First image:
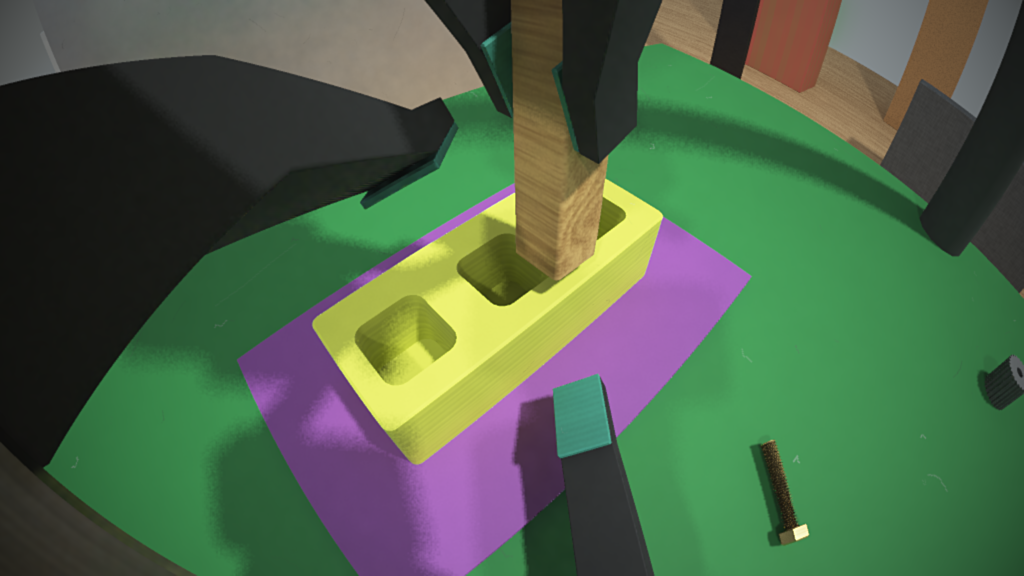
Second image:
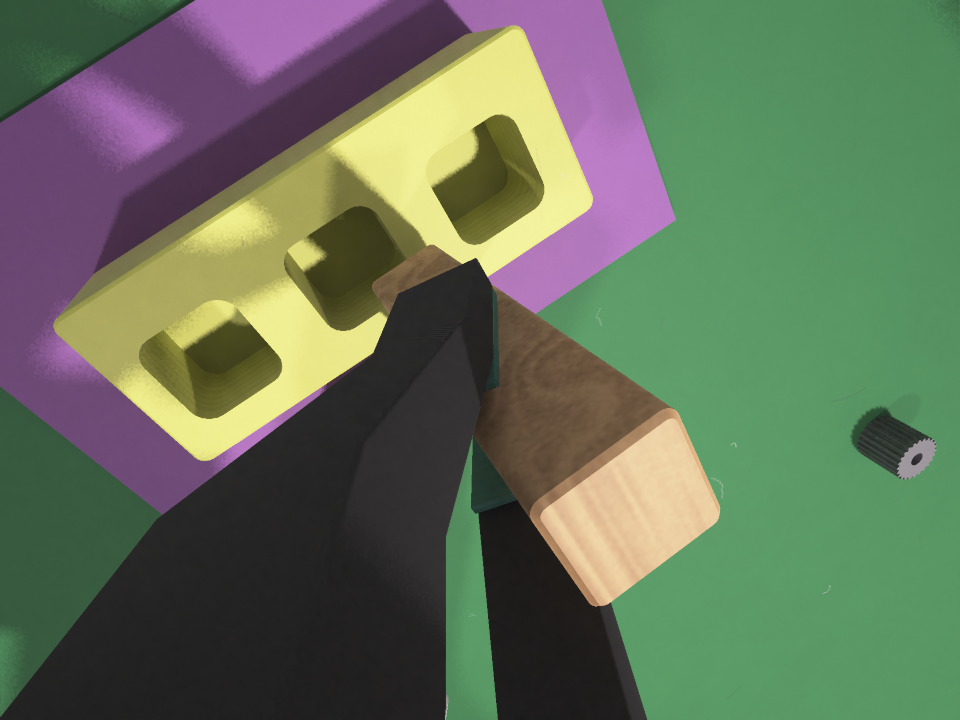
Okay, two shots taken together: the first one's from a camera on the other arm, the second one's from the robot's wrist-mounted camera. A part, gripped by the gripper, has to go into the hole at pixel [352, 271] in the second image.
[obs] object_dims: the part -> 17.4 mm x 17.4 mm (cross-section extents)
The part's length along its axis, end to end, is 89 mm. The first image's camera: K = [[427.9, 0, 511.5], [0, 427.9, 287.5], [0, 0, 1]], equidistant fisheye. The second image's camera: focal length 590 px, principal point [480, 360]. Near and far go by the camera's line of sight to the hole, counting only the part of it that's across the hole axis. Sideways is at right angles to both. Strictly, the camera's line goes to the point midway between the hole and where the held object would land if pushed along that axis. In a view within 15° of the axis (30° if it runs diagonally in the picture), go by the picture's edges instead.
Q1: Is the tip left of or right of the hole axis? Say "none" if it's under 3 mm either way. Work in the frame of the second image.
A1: Right
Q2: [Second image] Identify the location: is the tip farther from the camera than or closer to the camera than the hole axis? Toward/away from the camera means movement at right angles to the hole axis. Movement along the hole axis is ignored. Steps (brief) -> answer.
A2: The second image: tip at [421, 293], hole at [352, 271]
The first image: tip at [555, 253], hole at [504, 267]
Let g be the gap along the axis, d the offset away from the second image's camera, and s the offset to the right in the second image
s ≈ 11.0 mm
In the second image it looks 10.7 mm out along the axis: 0.31 g + 0.94 d - 0.12 s = 10.7
In the first image it looks 3.3 mm out along the axis: 0.66 g - 0.6 d + 0.44 s = 3.3
Solving: g = 7.1 mm, d = 10.4 mm
Final answer: Farther
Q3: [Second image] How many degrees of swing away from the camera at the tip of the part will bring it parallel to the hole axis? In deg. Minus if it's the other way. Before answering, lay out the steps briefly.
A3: If it were straight, the part would be seen about 23° from end-on
It's seen about 20° from end-on
Its rear end leans 23 - 20 = 3° closer to the camera, so its tip points farther from the camera
Final answer: -3
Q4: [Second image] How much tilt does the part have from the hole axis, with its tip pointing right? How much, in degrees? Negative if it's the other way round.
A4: -2
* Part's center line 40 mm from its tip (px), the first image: [562, 129]
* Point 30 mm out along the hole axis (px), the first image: [501, 190]
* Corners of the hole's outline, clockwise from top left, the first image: [449, 266], [507, 229], [560, 268], [501, 312]
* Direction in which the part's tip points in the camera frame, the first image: [0.02, 0.68, 0.73]
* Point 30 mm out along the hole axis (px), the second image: [372, 316]
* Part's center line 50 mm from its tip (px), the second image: [498, 373]
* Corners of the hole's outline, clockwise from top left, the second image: [274, 257], [366, 197], [422, 283], [338, 338]
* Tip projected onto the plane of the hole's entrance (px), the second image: [414, 284]
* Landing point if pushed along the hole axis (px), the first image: [553, 269]
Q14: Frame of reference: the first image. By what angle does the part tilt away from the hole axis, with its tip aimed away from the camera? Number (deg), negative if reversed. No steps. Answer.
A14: -4
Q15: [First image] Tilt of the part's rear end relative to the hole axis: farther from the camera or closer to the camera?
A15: Farther
